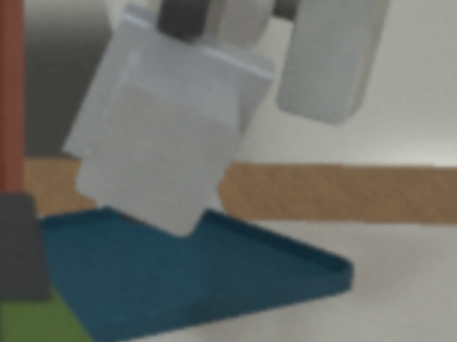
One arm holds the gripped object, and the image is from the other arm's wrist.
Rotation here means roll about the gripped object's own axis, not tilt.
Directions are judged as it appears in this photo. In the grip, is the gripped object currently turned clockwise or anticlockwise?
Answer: clockwise
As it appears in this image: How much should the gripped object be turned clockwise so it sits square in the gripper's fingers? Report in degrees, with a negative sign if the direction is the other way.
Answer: -13.9
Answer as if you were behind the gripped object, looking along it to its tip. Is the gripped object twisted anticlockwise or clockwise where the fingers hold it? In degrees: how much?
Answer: anticlockwise, 13.9 degrees
